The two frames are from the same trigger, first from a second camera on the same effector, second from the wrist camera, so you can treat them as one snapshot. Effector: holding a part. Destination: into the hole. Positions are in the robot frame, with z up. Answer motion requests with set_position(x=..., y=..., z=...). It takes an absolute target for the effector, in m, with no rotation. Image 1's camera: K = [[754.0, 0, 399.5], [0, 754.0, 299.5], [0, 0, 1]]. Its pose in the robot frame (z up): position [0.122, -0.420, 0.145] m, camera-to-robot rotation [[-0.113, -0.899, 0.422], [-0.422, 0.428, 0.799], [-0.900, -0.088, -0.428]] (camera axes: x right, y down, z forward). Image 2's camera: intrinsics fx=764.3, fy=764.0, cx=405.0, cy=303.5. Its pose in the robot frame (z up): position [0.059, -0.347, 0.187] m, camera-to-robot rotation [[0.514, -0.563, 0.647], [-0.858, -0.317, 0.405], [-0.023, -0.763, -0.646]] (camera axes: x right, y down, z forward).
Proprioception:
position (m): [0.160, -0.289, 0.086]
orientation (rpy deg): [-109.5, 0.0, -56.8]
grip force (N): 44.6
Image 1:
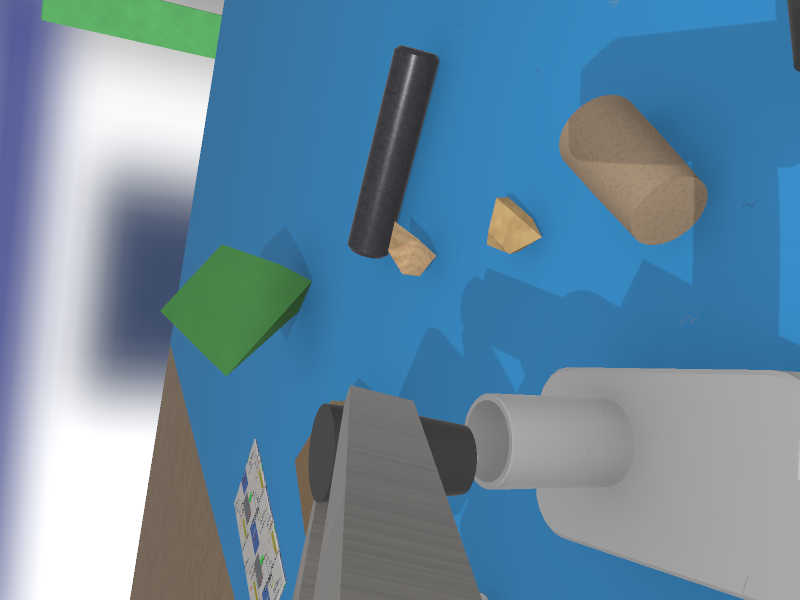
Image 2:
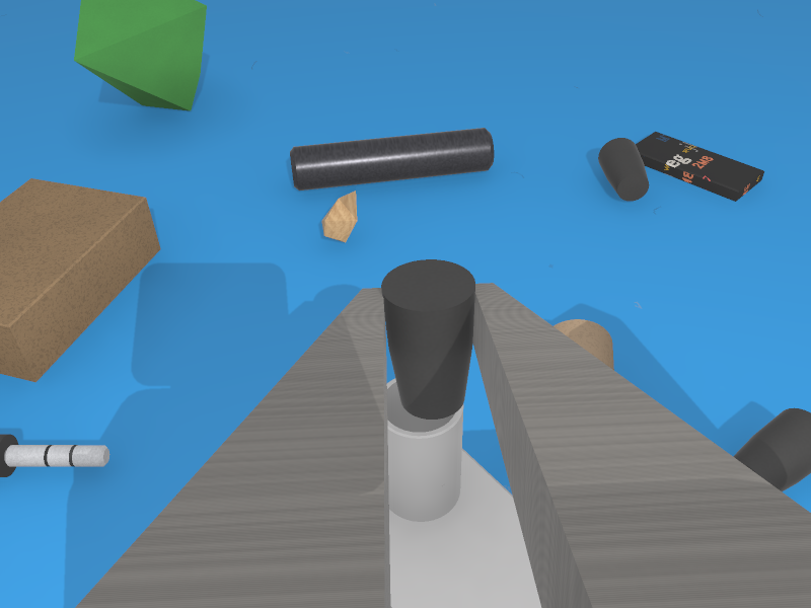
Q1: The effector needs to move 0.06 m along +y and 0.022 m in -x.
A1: set_position(x=0.138, y=-0.229, z=0.086)

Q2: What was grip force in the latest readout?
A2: 44.6 N

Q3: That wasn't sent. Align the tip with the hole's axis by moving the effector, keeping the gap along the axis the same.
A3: set_position(x=0.166, y=-0.282, z=0.086)
